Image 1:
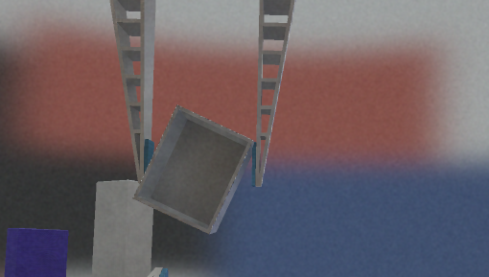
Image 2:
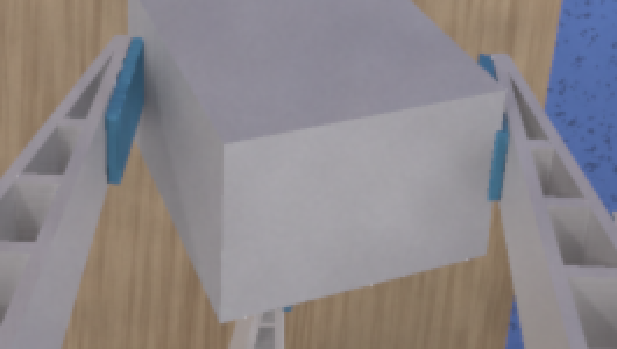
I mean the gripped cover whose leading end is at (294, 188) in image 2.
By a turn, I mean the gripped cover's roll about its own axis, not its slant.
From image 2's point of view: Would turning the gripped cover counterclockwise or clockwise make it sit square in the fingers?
clockwise
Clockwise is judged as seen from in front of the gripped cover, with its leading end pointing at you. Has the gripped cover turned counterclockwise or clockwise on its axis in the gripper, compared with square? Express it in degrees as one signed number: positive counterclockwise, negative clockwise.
-24
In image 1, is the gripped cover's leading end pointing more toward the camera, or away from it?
toward
